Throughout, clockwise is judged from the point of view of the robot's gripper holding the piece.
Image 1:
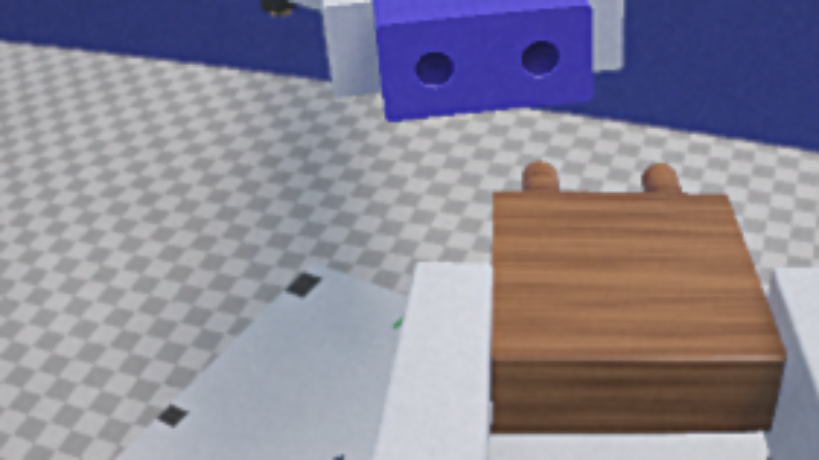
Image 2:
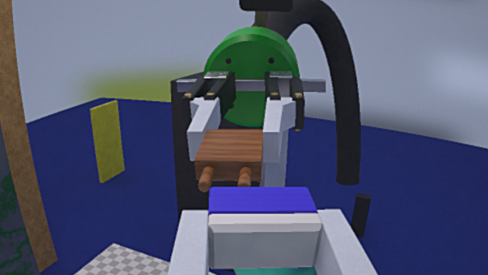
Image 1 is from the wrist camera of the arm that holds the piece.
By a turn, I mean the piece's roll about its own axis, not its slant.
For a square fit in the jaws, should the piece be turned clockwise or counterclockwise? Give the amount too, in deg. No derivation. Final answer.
0°
